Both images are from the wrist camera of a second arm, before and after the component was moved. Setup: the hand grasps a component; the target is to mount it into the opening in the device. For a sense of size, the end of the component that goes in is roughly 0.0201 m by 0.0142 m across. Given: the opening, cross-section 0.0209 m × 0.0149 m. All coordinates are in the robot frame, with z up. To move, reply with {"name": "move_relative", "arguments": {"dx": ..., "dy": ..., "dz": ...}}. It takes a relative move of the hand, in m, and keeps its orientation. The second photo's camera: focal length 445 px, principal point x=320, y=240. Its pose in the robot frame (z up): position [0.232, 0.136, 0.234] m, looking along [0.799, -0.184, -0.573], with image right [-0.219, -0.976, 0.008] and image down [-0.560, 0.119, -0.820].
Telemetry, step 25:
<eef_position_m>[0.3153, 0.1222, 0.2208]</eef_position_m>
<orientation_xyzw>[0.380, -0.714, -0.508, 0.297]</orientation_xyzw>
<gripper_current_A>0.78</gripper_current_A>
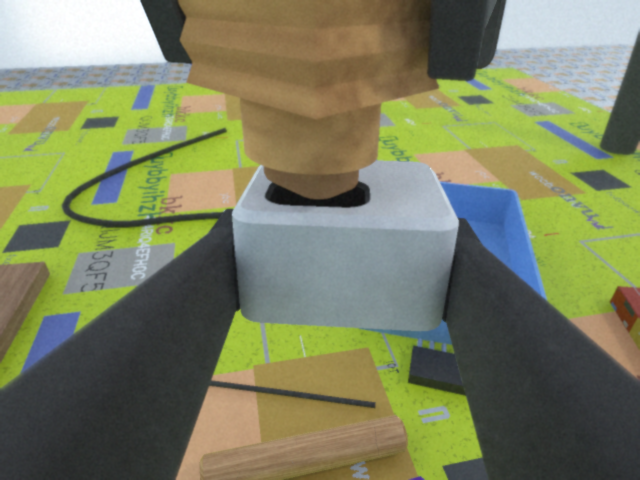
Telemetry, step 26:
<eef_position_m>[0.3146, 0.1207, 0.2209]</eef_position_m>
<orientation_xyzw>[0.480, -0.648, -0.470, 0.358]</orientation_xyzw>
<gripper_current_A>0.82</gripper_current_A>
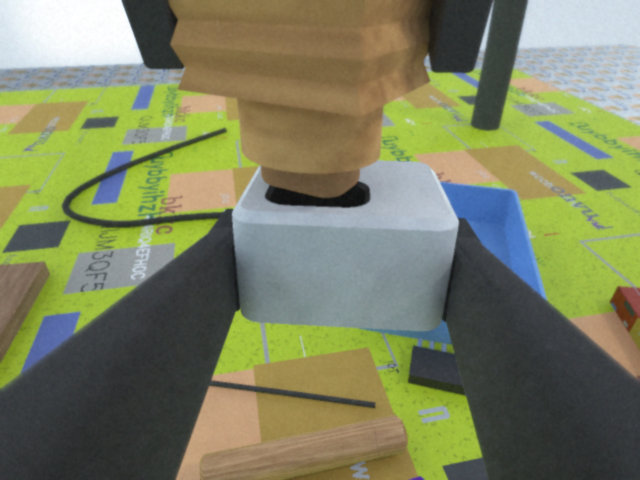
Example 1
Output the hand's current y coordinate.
0.1207
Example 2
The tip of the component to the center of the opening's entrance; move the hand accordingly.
{"name": "move_relative", "arguments": {"dx": -0.0008, "dy": -0.0016, "dz": -0.0026}}
